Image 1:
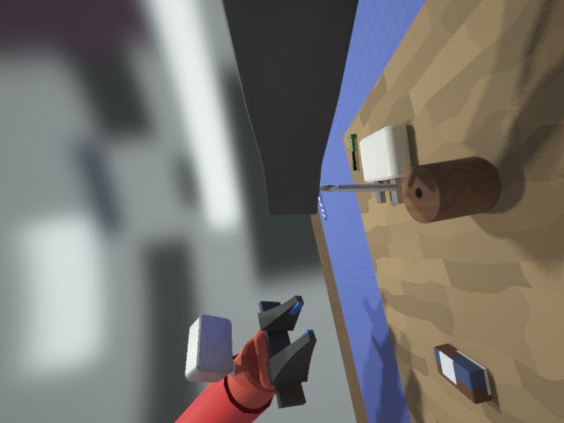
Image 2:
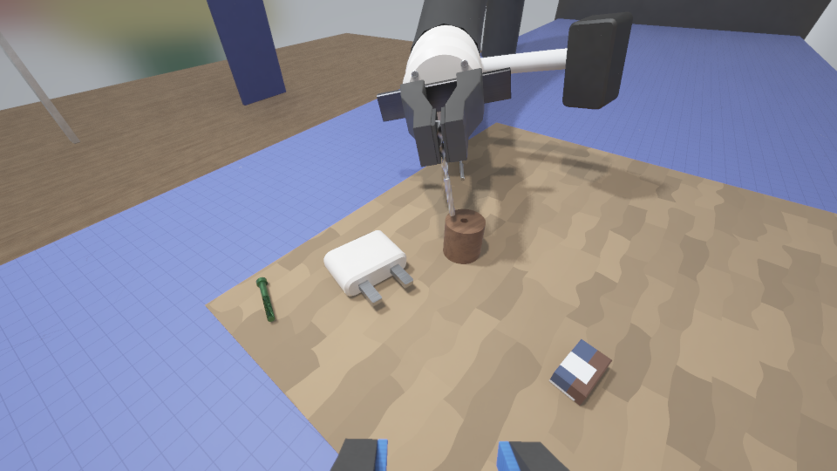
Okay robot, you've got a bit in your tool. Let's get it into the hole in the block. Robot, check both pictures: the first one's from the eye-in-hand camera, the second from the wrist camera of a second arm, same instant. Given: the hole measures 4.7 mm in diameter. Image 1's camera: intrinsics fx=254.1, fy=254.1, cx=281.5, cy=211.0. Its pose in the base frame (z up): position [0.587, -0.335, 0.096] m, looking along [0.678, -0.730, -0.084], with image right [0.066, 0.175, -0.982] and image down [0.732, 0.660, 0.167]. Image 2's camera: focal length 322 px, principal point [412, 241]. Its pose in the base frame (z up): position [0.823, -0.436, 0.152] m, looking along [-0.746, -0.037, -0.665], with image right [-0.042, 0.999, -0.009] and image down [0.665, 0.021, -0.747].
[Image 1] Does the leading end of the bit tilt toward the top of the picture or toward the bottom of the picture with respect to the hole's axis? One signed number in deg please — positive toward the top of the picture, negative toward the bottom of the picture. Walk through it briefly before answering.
Leading end at [396, 187]
30 mm back along its center line: [331, 188]
If it were straight, that would be at [334, 197]
The difference has a component of 10.0 px toward the top of the picture
At about 2.17 px/mm, that's 10.0 / 2.17 = 4.6 mm
Its back end leans asin(4.6 / 30) = 9° that way, so its leading end points toward the bottom of the picture
So: -9
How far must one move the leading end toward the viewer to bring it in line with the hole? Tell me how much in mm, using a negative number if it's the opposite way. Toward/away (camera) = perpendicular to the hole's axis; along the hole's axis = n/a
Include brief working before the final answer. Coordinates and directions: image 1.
Image 1: leading end at [396, 187], hole at [418, 193]
Image 2: leading end at [452, 214], hole at [464, 220]
Let g be the gap along the axis, d the offset away from image 1's camera, and s the offset downward in image 1
s ≈ -4.2 mm
In image 1 it looks 8.3 mm out along the axis: 0.84 g + 0.55 d + 0.01 s = 8.3
In image 2 it looks 2.5 mm out along the axis: 0.79 g - 0.48 d - 0.38 s = 2.5
Solving: g = 5.4 mm, d = 7.0 mm
So: 7.0
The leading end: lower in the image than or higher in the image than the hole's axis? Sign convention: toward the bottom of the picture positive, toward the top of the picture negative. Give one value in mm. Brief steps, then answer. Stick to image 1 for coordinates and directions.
Leading end at [396, 187], hole at [418, 193]
Gap along the axis ≈ 5.4 mm
Pushed straight in, it lands at [407, 185]
Its miss has a component of 9.3 px toward the top of the picture
Scale that way ≈ 2.22 px/mm
Offset = 9.3 / 2.22 = 4.2 mm
So: -4.2
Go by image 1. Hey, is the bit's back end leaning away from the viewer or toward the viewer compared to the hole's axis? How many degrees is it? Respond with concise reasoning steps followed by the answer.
If it were straight, the bit would be seen about 60° from end-on
It's seen about 68° from end-on
Its back end leans 68 - 60 = 8° away from the viewer, so its leading end points toward the viewer
So: 8 deg away
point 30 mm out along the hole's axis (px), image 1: [352, 204]
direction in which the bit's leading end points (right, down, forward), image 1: [1.00, -0.01, -0.04]
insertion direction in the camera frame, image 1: [0.98, -0.17, 0.08]
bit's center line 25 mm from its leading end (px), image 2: [447, 179]
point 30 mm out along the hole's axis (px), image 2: [469, 178]
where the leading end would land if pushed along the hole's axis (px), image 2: [451, 221]
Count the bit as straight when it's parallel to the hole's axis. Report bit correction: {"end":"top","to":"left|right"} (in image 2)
{"end":"top","to":"right"}
